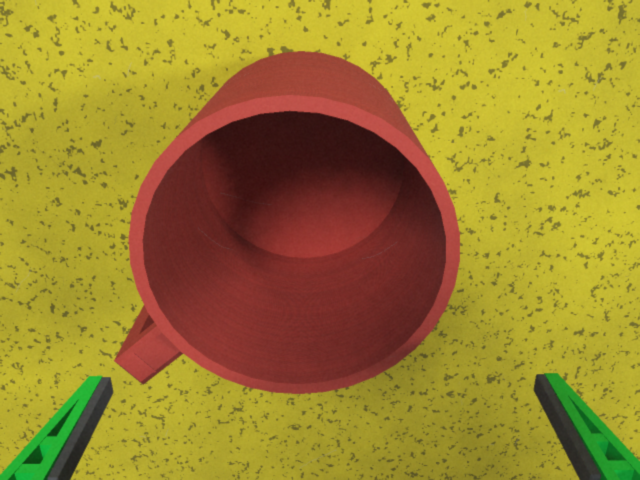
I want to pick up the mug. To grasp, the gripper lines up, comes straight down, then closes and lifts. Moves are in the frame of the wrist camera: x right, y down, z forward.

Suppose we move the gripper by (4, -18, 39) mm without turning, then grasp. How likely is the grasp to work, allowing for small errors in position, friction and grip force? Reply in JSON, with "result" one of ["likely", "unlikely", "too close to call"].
{"result": "too close to call"}
